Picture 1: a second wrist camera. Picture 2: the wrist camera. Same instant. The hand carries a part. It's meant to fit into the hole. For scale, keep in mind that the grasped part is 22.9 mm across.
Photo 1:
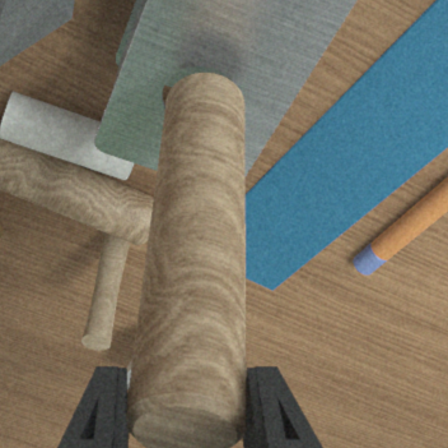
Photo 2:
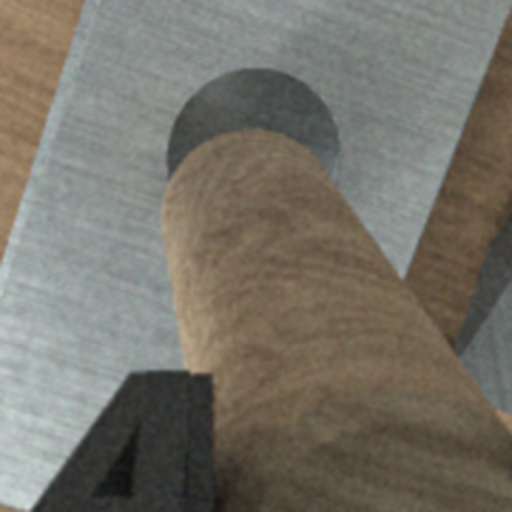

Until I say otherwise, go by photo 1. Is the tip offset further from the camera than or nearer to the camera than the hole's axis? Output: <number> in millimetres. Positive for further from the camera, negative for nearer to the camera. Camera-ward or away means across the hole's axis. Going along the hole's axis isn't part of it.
-6.0

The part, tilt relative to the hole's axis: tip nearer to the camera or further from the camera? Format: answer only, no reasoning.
Further

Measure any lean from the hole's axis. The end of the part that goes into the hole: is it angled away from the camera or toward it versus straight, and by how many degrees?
Away from the camera, 2°

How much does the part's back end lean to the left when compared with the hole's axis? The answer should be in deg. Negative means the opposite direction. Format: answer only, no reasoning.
-1

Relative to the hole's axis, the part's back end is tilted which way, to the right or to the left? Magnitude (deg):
1° right
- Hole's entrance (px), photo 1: (200, 98)
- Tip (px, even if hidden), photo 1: (205, 103)
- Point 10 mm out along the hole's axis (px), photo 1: (198, 119)
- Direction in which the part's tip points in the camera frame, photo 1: [0.08, -0.71, 0.70]
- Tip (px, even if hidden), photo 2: (248, 215)
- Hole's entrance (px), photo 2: (254, 158)
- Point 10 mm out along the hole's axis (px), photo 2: (263, 169)
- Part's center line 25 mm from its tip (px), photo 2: (268, 263)
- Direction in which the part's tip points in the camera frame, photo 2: [-0.08, -0.36, 0.93]
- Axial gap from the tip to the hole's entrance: 9.7 mm
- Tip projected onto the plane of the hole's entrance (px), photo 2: (240, 202)
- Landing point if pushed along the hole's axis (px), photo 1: (207, 83)

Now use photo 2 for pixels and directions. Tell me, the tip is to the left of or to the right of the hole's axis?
Left

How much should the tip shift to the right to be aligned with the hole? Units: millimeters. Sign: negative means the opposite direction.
1.9

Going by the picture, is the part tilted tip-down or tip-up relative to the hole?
tip-up
